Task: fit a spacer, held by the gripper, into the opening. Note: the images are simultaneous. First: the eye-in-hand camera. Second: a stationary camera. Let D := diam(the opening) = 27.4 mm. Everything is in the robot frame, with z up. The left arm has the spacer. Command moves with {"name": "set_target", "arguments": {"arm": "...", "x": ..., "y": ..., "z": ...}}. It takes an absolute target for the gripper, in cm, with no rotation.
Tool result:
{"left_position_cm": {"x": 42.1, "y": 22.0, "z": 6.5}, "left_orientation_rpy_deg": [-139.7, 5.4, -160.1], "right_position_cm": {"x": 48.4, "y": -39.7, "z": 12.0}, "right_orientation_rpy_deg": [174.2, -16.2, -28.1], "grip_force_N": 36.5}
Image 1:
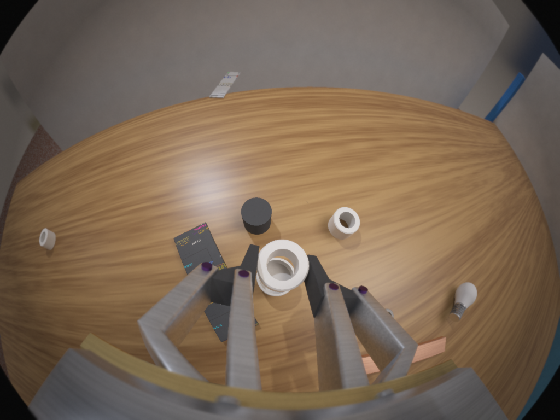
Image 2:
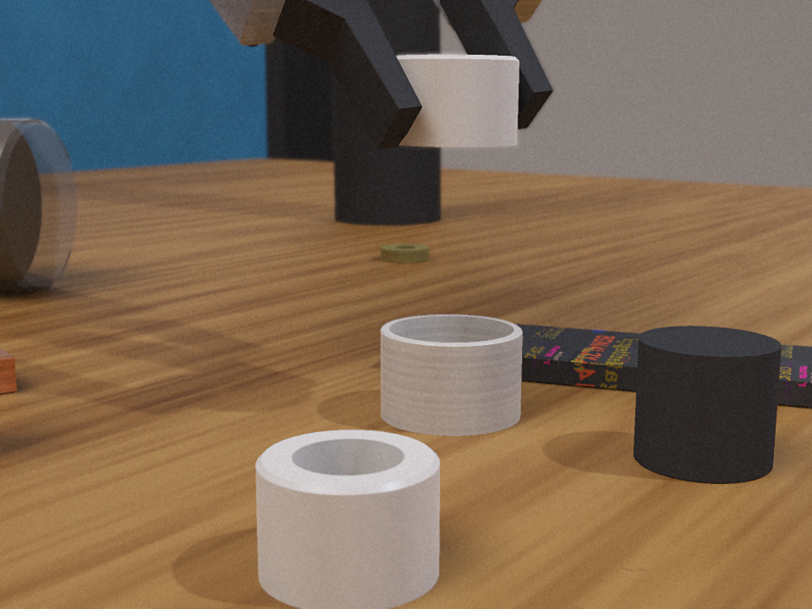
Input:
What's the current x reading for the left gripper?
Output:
42.1 cm
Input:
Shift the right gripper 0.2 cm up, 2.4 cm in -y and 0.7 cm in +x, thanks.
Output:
{"name": "set_target", "arguments": {"arm": "right", "x": 49.1, "y": -42.1, "z": 12.2}}
